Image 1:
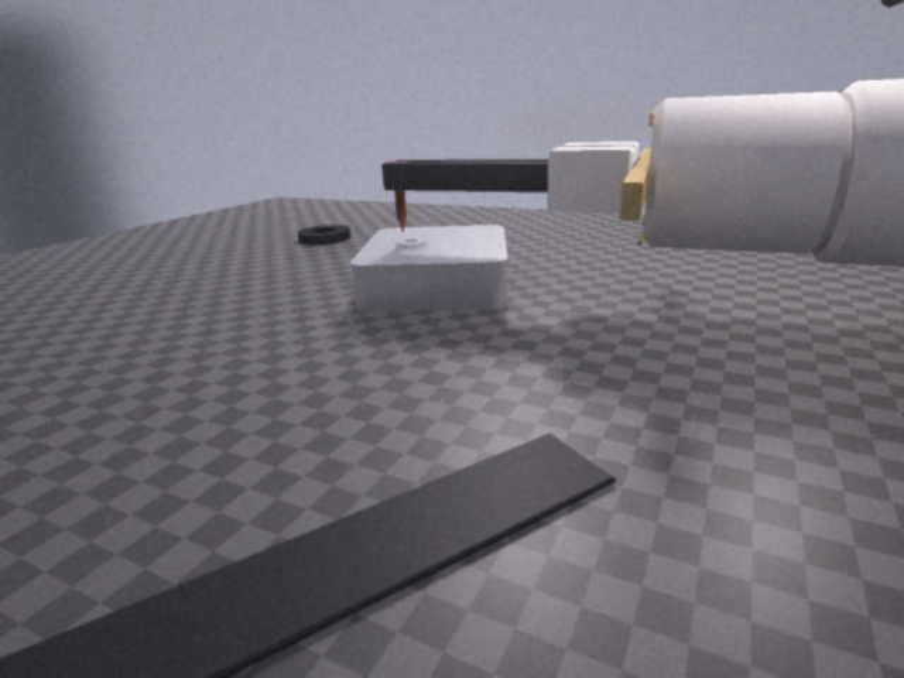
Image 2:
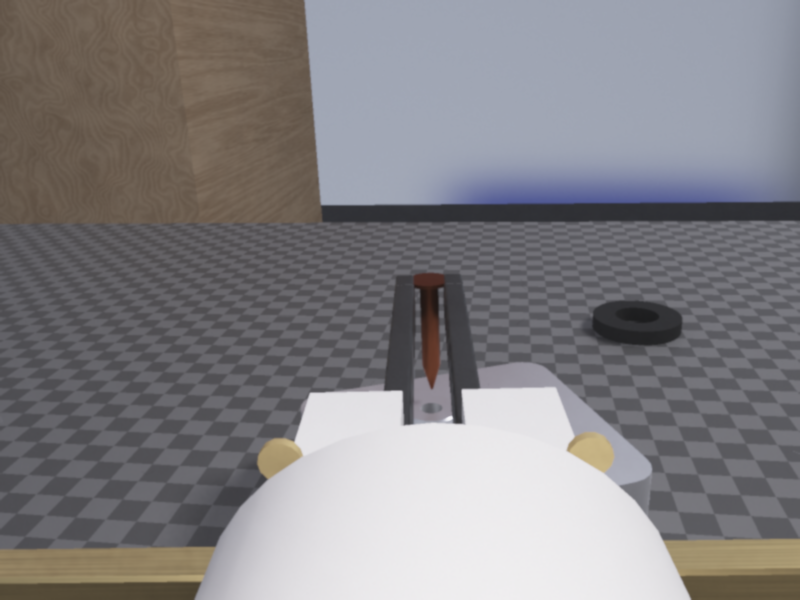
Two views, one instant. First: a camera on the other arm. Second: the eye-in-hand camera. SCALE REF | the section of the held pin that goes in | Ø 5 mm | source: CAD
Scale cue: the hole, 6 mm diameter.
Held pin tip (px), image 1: (403, 232)
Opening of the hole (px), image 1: (411, 240)
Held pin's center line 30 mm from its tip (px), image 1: (397, 166)
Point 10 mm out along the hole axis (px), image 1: (409, 219)
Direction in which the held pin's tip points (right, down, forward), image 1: [0.04, 0.92, 0.40]
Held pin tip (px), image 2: (431, 388)
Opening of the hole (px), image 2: (431, 408)
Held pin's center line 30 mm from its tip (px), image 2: (429, 285)
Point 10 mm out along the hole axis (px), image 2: (430, 374)
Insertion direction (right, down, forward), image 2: [0.04, 0.94, 0.34]
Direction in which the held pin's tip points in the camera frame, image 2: [0.04, 0.94, 0.34]
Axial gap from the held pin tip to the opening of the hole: 3.8 mm
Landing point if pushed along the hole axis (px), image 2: (432, 400)
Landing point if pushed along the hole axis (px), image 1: (403, 240)
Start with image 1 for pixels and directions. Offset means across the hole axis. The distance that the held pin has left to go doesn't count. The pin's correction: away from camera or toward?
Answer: Toward the camera.
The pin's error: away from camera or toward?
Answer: Away from the camera.
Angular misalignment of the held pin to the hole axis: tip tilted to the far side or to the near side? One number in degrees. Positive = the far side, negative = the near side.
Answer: 0.0
